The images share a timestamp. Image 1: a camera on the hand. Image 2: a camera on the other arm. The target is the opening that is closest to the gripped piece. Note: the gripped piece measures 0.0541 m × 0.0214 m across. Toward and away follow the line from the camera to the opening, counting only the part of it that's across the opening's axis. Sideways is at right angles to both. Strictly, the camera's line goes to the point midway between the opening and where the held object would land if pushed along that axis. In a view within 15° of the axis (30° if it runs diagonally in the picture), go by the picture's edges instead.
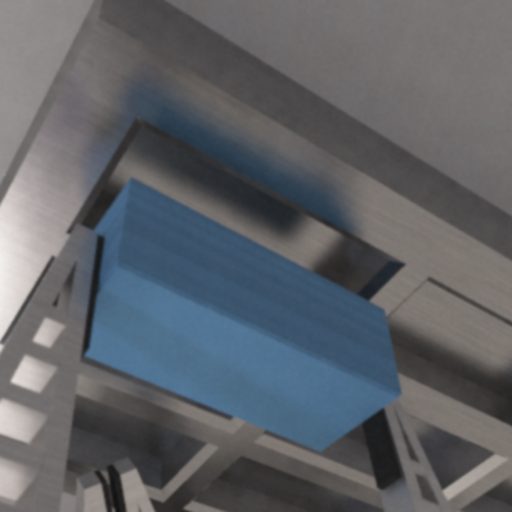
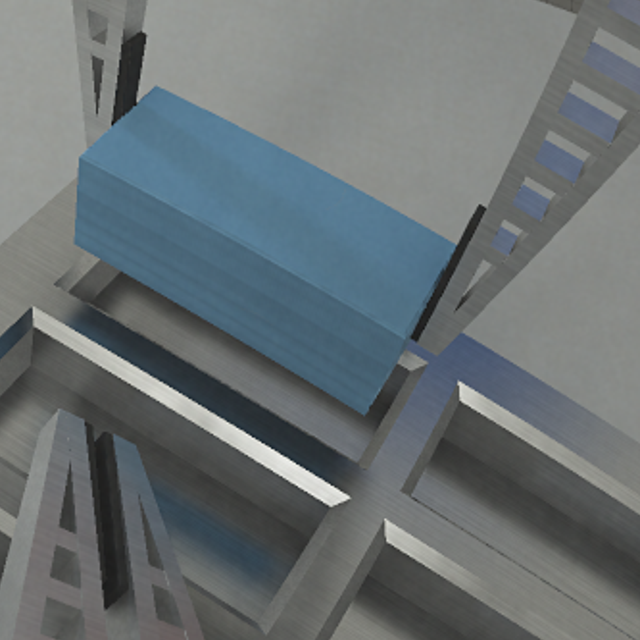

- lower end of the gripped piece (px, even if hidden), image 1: (233, 282)
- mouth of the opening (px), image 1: (240, 248)
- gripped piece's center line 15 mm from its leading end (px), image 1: (233, 344)
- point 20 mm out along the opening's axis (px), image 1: (246, 318)
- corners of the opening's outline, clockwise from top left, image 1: (141, 131), (392, 266), (317, 340), (79, 230)
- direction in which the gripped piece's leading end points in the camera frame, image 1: [0.03, -0.71, 0.70]
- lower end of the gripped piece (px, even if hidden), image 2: (248, 285)
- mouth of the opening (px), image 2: (245, 322)
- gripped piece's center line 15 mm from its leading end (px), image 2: (265, 223)
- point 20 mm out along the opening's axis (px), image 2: (273, 239)
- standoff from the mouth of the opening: 9.6 mm
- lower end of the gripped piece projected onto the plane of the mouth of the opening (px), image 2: (235, 324)
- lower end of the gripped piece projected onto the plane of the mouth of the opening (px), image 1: (230, 251)
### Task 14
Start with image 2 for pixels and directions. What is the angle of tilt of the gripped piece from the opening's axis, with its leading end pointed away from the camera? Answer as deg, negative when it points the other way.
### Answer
5.1
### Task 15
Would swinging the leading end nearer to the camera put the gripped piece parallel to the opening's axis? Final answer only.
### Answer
yes
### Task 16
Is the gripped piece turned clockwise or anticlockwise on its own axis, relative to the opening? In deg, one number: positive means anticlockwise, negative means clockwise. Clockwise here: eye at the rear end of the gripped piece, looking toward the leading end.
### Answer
-0.7
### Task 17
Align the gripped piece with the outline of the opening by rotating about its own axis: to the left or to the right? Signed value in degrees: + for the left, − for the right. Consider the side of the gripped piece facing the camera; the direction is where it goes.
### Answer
-0.7
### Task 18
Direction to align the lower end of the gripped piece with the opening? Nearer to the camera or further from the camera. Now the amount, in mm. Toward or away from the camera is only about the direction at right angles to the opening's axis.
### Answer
further, 1.0 mm
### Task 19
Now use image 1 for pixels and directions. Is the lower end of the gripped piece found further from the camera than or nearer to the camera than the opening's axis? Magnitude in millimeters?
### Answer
further, 0.3 mm
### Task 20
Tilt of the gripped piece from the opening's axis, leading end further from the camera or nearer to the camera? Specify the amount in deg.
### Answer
nearer, 4.2 deg
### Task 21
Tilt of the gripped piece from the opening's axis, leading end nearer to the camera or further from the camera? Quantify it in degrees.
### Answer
nearer, 4.2 deg
